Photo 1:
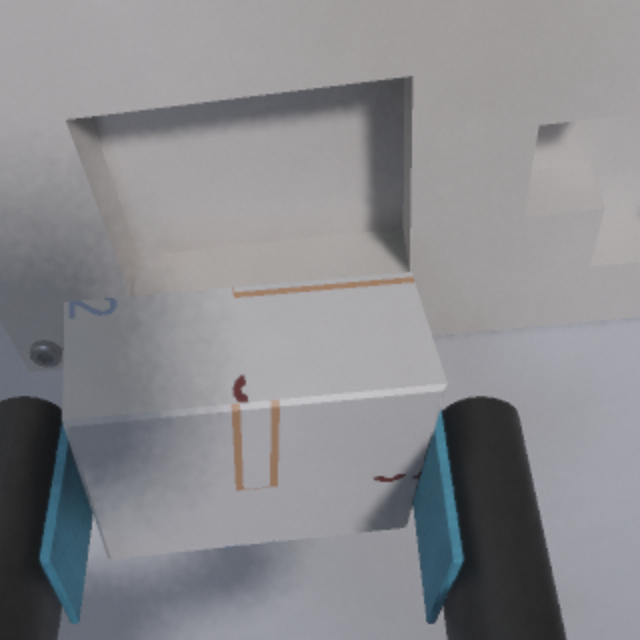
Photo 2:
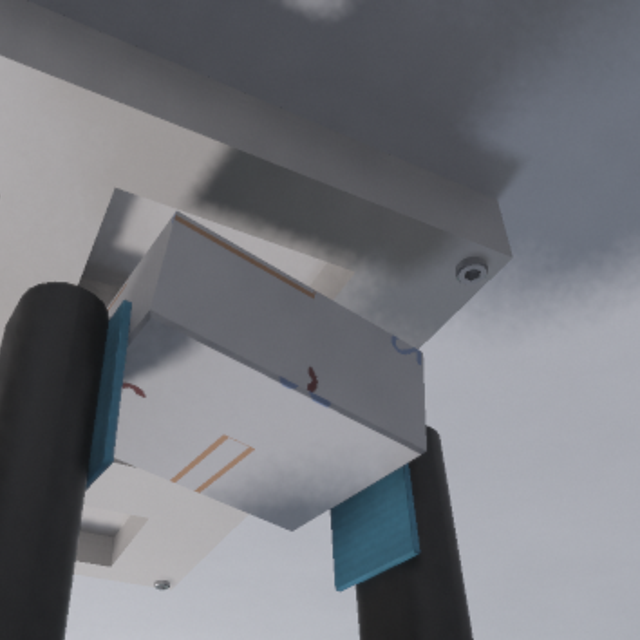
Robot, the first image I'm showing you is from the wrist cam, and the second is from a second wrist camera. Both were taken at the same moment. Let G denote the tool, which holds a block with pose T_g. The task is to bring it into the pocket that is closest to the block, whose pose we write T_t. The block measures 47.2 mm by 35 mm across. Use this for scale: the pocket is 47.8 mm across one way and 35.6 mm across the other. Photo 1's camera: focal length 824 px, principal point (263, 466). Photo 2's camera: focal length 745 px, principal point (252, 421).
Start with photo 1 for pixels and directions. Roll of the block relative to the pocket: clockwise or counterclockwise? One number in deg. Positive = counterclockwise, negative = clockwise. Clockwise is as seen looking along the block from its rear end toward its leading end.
-8
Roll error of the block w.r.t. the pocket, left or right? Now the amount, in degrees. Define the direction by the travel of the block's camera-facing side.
8° right
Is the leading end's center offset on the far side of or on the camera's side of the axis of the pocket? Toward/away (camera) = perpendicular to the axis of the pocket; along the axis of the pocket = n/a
far side
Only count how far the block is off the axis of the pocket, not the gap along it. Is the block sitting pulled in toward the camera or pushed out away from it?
Pushed out away from the camera, 13.6 mm.
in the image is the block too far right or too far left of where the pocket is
too far left
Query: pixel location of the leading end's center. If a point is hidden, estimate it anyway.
(242, 369)
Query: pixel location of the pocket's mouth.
(253, 204)
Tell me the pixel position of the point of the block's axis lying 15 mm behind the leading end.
(254, 448)
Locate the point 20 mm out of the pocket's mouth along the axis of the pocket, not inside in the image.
(252, 298)
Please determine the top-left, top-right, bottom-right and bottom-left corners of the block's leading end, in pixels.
(69, 301), (405, 272), (377, 421), (109, 448)
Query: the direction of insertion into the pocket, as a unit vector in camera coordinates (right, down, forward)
[0.00, -0.83, 0.55]
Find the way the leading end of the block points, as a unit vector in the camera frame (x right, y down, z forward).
[-0.12, -0.82, 0.56]
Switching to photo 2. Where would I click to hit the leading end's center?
(249, 343)
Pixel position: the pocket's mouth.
(206, 294)
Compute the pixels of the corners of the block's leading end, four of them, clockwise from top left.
(179, 212), (418, 350), (300, 438), (89, 337)
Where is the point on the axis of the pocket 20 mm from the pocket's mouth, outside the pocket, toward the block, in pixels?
(202, 374)
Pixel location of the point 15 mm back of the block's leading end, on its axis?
(239, 412)
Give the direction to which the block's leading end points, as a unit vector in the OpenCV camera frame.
[0.11, -0.80, 0.59]
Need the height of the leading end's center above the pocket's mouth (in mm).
21.4
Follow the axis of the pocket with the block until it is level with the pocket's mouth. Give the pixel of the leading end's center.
(249, 255)
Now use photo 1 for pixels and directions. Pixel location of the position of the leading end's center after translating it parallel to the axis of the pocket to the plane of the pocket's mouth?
(244, 270)
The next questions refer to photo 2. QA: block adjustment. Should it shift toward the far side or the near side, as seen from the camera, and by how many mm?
Far side, 10.9 mm
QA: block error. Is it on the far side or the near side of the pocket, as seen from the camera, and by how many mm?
Near side, 10.9 mm
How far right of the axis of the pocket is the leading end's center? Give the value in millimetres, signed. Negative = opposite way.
8.3
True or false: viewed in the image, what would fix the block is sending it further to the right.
False
